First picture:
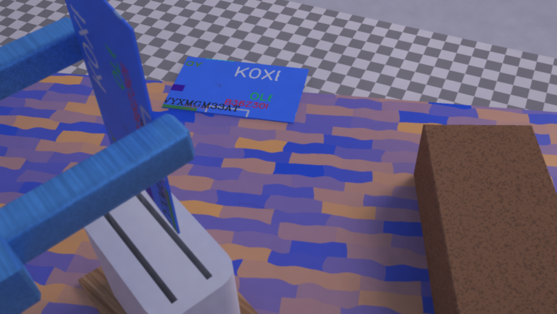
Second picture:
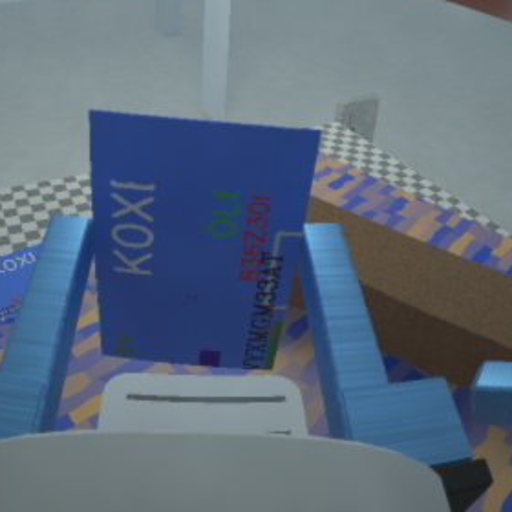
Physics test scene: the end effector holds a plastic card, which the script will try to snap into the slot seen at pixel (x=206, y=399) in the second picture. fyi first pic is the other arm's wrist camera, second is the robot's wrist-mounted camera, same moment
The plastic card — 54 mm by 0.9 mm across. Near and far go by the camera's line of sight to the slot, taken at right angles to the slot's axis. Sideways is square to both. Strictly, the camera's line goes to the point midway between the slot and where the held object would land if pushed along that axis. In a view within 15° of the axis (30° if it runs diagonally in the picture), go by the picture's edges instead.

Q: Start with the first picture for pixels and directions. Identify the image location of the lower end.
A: (143, 186)

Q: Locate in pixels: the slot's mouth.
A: (170, 232)

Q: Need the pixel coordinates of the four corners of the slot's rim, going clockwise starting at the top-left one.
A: (133, 193), (138, 190), (212, 276), (207, 279)

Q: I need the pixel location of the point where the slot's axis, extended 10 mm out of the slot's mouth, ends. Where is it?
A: (166, 216)

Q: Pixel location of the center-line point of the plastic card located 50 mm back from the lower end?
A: (114, 83)

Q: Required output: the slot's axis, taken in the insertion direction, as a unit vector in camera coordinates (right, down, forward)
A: [0.03, 0.69, 0.72]

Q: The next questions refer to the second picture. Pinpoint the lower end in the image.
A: (186, 364)

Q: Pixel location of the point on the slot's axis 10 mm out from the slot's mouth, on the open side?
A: (207, 383)

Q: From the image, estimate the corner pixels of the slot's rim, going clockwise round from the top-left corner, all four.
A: (126, 393), (285, 395), (286, 401), (125, 399)

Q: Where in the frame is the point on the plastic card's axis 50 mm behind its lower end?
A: (195, 244)

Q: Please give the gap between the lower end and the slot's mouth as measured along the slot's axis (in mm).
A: 24.5 mm

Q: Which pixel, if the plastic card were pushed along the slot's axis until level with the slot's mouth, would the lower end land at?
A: (186, 406)

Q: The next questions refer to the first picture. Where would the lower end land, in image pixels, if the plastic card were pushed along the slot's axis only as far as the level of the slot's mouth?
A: (155, 225)

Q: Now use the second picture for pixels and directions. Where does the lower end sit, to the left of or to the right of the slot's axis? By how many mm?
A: Left, 6.7 mm

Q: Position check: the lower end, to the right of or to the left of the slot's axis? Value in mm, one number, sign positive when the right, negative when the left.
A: -6.7

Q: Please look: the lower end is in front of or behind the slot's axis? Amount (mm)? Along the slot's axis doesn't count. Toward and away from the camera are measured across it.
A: In front, 3.2 mm

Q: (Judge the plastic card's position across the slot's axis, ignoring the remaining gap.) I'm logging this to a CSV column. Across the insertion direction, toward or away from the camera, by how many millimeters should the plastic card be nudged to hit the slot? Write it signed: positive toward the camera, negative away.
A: -3.2

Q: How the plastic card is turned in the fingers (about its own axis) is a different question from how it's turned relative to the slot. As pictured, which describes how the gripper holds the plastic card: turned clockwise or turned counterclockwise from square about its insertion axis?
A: It's held turned clockwise from square.

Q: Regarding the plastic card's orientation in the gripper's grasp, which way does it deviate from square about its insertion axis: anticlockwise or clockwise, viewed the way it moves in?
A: Clockwise

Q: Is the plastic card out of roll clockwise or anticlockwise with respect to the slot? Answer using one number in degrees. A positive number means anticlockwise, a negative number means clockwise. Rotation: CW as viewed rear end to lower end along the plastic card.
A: -3

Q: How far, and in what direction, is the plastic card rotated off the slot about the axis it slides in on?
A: 3 degrees clockwise

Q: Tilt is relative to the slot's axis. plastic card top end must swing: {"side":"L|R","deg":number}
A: {"side":"L","deg":2}

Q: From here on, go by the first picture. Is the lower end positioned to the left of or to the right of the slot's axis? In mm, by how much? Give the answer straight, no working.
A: Left, 5.1 mm

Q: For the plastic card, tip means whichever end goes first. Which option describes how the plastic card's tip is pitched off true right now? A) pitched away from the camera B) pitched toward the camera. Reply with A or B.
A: A

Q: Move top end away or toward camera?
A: away
